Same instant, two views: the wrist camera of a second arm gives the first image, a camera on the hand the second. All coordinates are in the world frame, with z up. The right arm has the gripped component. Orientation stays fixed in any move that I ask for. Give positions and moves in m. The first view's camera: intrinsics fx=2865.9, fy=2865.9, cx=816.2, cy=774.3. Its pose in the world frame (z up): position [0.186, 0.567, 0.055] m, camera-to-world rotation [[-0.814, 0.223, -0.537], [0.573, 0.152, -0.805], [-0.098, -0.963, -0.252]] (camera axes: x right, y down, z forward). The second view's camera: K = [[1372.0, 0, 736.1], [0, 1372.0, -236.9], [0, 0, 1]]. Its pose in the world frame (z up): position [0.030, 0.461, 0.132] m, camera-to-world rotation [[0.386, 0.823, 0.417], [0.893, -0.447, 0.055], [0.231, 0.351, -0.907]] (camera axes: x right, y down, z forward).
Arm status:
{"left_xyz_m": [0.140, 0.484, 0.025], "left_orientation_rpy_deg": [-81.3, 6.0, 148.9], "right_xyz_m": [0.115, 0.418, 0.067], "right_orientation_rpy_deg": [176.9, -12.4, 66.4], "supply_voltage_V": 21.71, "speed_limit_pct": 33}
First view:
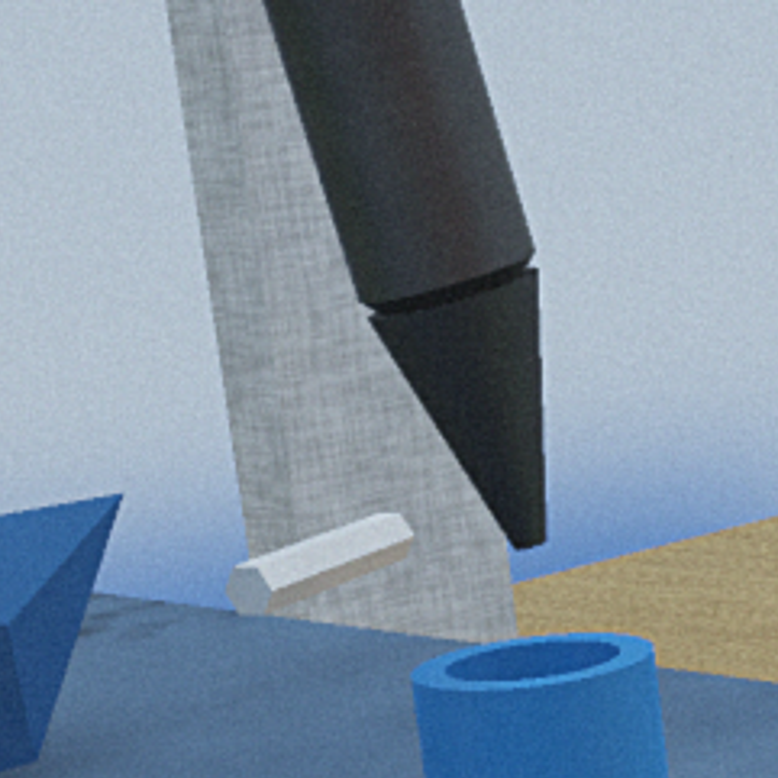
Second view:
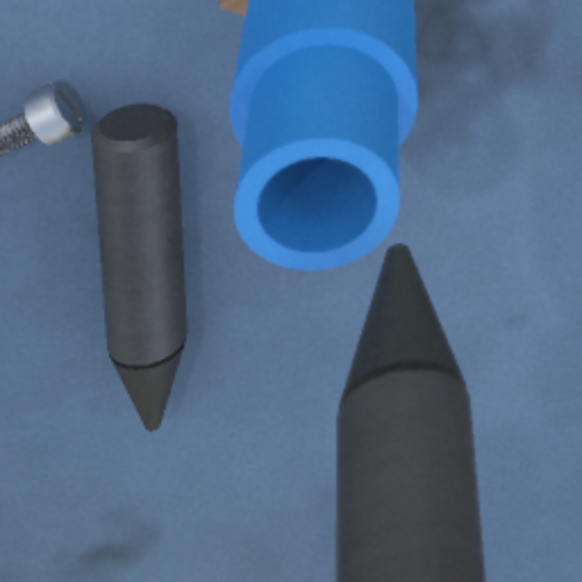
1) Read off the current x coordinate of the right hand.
0.115

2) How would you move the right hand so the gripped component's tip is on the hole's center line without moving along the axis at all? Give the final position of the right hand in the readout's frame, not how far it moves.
[0.112, 0.411, 0.067]

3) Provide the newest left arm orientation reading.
[-81.3, 6.0, 148.9]
